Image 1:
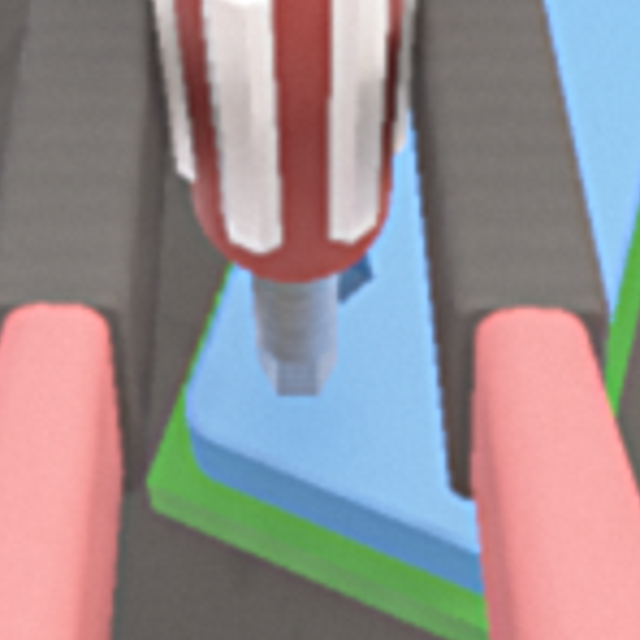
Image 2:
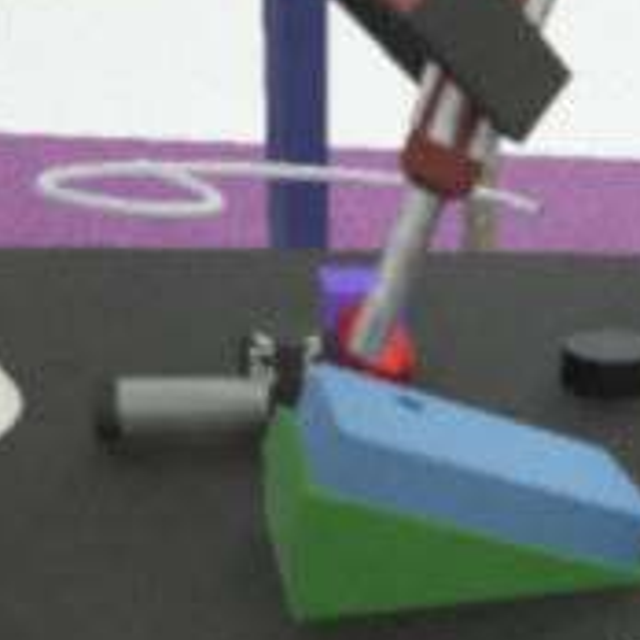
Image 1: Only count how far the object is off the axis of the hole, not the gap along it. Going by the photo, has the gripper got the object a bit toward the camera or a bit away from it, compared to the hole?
A bit toward the camera, 12.5 mm.
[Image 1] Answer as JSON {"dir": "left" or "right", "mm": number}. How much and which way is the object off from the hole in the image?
{"dir": "left", "mm": 3.9}
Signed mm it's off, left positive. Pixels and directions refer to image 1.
3.9 mm
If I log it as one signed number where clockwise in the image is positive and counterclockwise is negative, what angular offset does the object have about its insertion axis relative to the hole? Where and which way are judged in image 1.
-20.7°
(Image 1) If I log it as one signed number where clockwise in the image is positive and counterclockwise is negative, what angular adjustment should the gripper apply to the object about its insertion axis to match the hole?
20.7°
